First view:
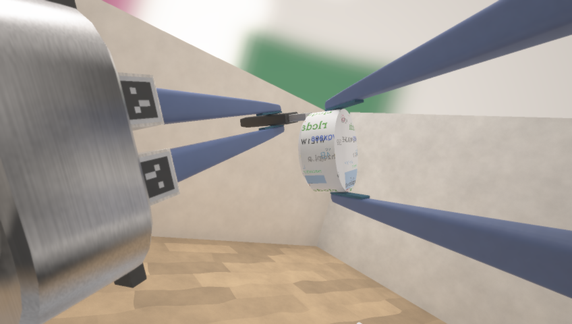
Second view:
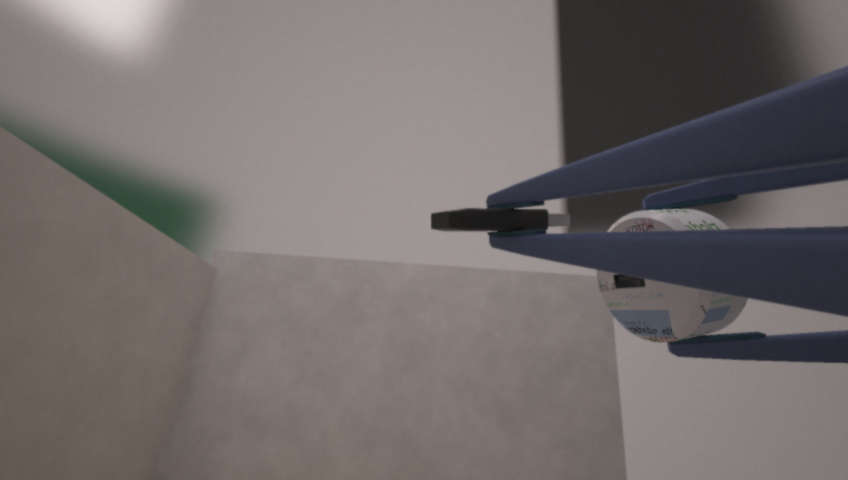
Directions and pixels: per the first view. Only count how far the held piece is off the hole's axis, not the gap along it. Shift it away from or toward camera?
Toward

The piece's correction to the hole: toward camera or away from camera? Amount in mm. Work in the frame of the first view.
Toward camera, 19.3 mm.

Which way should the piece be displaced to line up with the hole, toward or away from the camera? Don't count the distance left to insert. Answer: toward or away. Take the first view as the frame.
toward

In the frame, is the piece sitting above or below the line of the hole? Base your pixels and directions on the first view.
Above

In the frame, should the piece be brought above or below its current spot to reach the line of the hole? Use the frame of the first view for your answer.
Below

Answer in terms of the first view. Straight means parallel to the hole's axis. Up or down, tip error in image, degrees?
Down 2°

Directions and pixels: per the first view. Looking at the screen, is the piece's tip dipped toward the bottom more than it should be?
Yes
